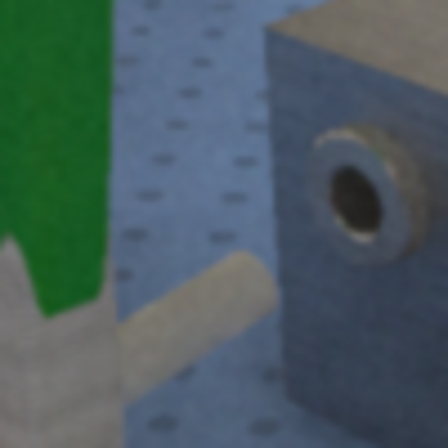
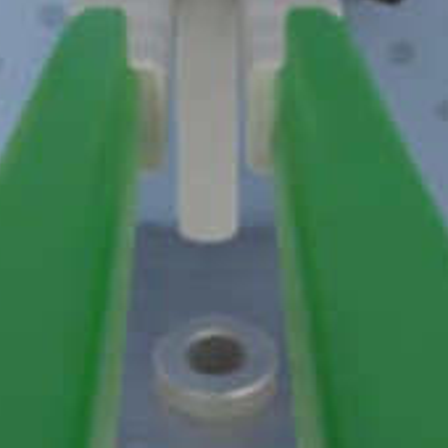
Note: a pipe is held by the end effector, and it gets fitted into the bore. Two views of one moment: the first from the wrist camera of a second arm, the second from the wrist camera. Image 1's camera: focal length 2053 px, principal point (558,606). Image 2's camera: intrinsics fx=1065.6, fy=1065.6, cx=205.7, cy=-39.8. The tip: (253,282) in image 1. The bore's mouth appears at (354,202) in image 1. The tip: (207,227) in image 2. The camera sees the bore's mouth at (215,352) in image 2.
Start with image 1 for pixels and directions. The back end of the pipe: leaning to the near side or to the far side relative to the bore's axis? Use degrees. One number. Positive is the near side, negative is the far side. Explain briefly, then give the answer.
Tip at (253,282)
10 mm back along its center line: (182,327)
If it were straight, that would be at (181,318)
The difference has a component of 3.2 px to the far side
At about 5.58 px/mm, that's 3.2 / 5.58 = 0.6 mm
Its back end leans asin(0.6 / 10) = 3° that way, so its tip points to the near side
=> -3
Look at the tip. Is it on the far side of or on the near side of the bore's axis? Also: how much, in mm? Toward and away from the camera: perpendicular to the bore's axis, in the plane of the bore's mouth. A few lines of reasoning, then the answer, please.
Image 1: tip at (253,282), bore at (354,202)
Image 2: tip at (207,227), bore at (215,352)
Let g be the gap along the axis, d the offset away from image 1's camera, and s the offset downward in image 1
s ≈ 2.9 mm
In image 1 it looks 13.0 mm out along the axis: 0.77 g + 0.64 d - 0.01 s = 13.0
In image 2 it looks -1.0 mm across the axis (right is positive): 0.81 d - 0.59 s = -1.0
Solving: g = 16.2 mm, d = 0.9 mm
=> 0.9 mm to the far side
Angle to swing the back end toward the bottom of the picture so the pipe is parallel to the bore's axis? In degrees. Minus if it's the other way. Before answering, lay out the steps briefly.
Tip at (253,282)
10 mm back along its center line: (182,327)
If it were straight, that would be at (181,318)
The difference has a component of 9.0 px toward the bottom of the picture
At about 10.15 px/mm, that's 9.0 / 10.15 = 0.9 mm
Its back end leans asin(0.9 / 10) = 5° that way, so its tip points toward the top of the picture
=> -5
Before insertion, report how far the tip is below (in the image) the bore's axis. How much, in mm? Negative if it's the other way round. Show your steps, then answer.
Tip at (253,282), bore at (354,202)
Gap along the axis ≈ 16.2 mm
Pushed straight in, it lands at (361,229)
Its miss has a component of 27.5 px toward the bottom of the picture
Scale that way ≈ 9.46 px/mm
Offset = 27.5 / 9.46 = 2.9 mm
=> 2.9
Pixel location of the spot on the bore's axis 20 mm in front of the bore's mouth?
(217,267)
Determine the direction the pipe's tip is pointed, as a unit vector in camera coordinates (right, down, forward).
[0.63, -0.54, 0.56]
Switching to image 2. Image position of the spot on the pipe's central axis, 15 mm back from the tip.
(207,112)
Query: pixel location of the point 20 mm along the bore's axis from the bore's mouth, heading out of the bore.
(215,213)
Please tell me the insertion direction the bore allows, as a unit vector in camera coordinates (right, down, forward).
[0.00, 0.95, 0.32]
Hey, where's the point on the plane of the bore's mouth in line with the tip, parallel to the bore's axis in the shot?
(208,337)
